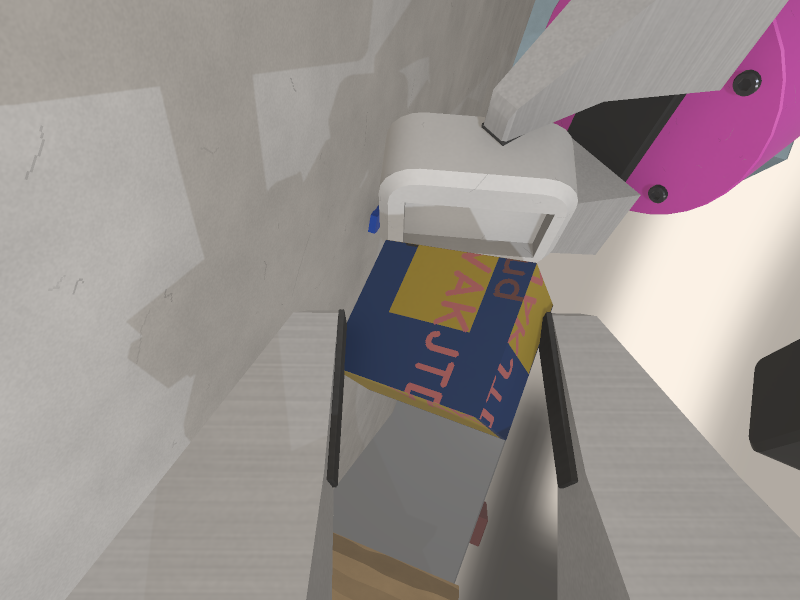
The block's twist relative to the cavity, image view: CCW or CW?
CCW
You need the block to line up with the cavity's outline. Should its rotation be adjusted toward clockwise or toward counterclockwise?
It should be adjusted toward clockwise.
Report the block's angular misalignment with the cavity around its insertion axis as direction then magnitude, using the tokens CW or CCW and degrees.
CCW 26.1
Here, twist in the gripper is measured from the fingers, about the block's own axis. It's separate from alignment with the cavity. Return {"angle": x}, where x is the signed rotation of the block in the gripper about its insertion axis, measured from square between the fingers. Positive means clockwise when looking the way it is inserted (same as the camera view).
{"angle": -28.4}
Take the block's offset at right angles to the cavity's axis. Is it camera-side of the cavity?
Yes.
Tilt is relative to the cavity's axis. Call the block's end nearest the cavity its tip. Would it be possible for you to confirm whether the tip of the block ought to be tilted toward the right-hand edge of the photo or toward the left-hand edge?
It ought to be tilted toward the left-hand edge.
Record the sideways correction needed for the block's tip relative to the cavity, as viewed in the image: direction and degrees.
Left, 18.9°
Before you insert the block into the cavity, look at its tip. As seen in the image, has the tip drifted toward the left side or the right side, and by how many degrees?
The right side, 18.9 degrees
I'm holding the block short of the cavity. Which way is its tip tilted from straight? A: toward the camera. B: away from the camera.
A
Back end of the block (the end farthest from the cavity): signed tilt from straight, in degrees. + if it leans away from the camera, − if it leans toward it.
6.4°
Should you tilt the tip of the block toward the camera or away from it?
away
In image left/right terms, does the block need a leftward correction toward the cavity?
No
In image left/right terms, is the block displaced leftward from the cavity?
Yes
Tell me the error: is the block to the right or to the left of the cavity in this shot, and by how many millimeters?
To the left, 0.7 millimeters
